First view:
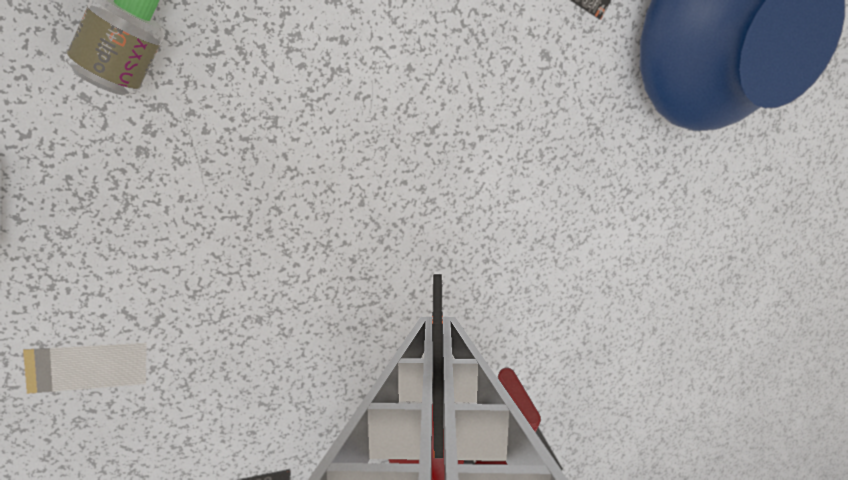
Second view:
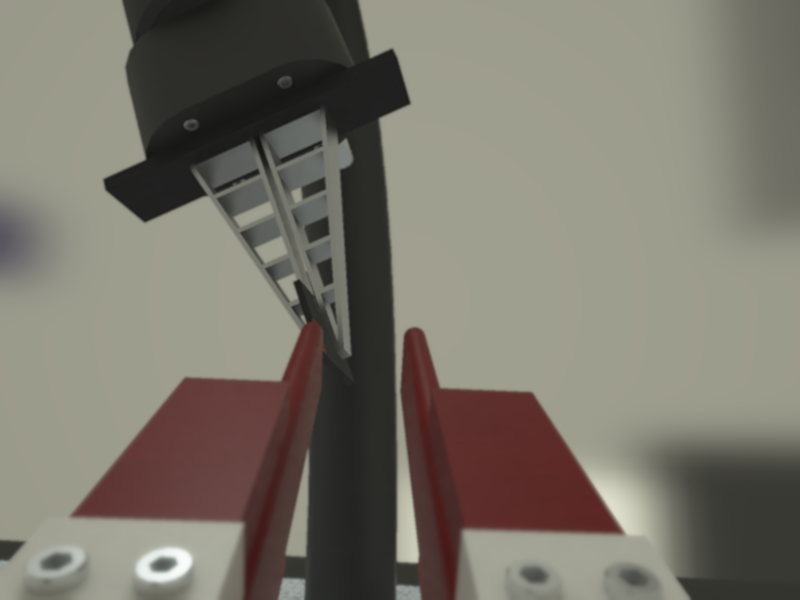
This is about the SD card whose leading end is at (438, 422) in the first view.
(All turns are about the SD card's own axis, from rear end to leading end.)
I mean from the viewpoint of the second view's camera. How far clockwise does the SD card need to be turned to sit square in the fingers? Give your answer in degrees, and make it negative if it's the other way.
0
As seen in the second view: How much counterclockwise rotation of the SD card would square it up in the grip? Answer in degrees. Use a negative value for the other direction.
0
